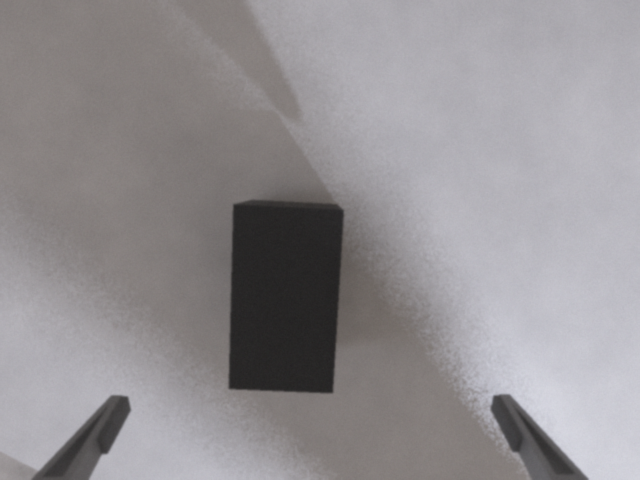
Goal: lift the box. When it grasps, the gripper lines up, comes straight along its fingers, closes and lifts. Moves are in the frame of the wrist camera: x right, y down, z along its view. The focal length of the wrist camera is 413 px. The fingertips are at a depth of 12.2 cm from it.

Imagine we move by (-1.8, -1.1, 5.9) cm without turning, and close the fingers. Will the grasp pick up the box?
Yes

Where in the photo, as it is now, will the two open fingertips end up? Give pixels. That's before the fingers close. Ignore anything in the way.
(150, 324) and (394, 324)

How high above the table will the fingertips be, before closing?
4.8 cm
